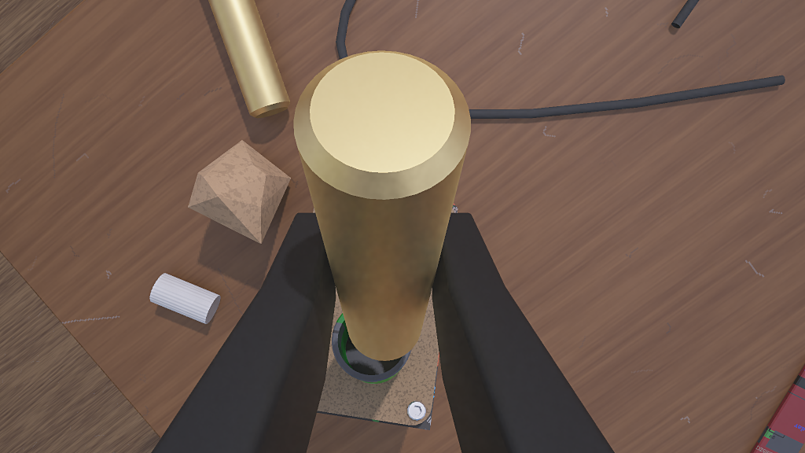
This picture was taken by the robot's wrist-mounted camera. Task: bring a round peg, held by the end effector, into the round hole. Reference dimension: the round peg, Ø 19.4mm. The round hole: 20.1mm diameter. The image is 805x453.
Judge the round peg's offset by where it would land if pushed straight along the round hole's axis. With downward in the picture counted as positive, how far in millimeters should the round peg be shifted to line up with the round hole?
+2.2 mm

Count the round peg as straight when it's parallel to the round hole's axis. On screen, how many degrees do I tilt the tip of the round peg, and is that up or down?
7°, up

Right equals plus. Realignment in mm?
-3.6 mm
